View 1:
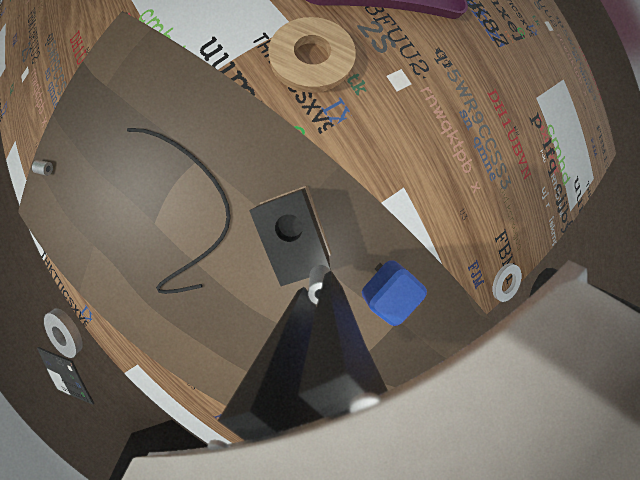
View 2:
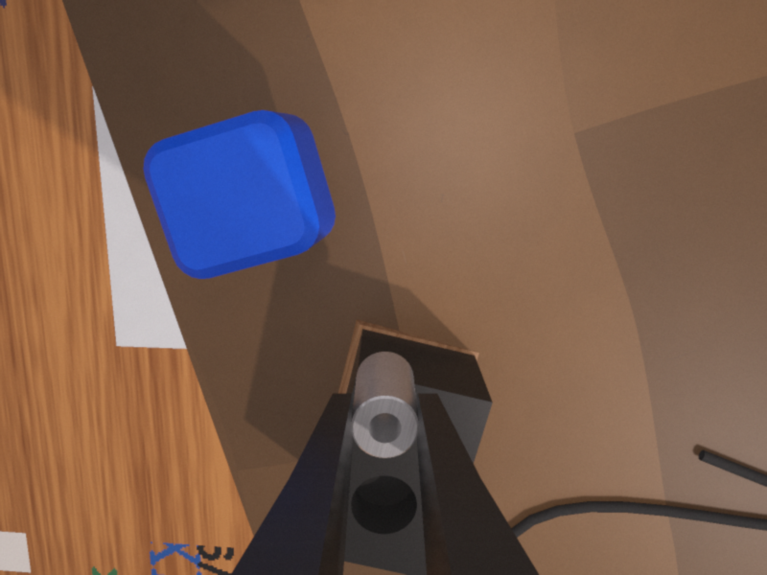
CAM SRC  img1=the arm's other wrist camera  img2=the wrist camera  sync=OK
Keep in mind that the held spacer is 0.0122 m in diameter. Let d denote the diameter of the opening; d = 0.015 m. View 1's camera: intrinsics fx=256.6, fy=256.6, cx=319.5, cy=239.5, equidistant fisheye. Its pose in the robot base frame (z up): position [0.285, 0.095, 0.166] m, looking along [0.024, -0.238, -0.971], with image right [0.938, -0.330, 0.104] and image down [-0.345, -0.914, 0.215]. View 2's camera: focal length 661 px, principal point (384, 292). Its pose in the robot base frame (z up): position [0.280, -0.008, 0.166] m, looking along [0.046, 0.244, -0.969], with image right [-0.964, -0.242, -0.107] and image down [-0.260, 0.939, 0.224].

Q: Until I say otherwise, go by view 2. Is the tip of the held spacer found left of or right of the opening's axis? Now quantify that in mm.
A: 0.2 mm right

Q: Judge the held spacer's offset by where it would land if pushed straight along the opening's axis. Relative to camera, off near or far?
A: Near
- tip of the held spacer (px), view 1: (320, 275)
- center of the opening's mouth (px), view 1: (288, 228)
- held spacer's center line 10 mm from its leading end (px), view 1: (320, 282)
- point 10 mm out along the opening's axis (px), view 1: (286, 232)
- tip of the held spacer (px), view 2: (385, 378)
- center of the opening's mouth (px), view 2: (384, 505)
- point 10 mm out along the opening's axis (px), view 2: (383, 531)
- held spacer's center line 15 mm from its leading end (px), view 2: (385, 408)
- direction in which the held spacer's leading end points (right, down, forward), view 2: [0.00, -0.25, 0.97]
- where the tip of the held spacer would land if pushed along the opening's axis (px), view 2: (385, 376)
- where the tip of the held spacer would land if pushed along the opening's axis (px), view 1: (320, 274)

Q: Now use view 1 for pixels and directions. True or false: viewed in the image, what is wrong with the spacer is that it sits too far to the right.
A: True

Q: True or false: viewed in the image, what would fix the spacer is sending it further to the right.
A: False

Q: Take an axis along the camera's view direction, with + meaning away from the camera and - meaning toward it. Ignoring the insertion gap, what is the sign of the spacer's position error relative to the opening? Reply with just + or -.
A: +

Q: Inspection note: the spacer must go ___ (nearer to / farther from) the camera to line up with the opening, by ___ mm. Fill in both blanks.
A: Nearer to, 22.4 mm

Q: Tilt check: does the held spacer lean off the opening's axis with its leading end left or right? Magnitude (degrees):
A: 0°
